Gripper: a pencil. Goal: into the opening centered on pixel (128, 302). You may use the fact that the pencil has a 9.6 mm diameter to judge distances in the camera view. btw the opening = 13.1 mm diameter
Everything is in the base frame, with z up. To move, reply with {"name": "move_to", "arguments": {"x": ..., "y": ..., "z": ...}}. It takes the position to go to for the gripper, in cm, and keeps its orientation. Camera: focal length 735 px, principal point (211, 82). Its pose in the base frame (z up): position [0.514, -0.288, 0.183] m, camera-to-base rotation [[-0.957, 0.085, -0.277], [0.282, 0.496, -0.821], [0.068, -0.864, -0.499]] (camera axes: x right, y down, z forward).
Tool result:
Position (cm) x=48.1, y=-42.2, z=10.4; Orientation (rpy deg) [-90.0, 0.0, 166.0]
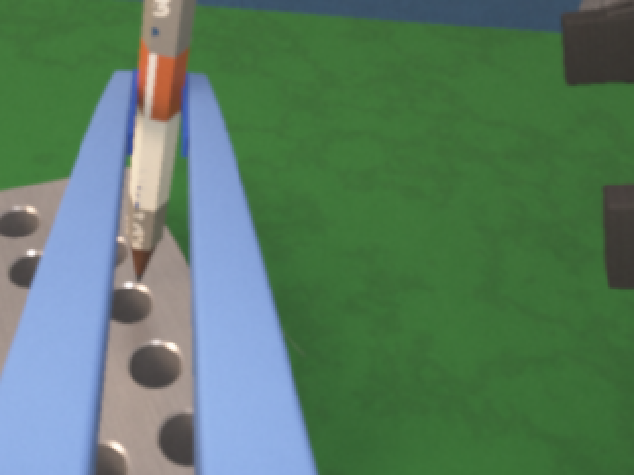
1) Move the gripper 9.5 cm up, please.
{"name": "move_to", "arguments": {"x": 48.1, "y": -42.2, "z": 19.9}}
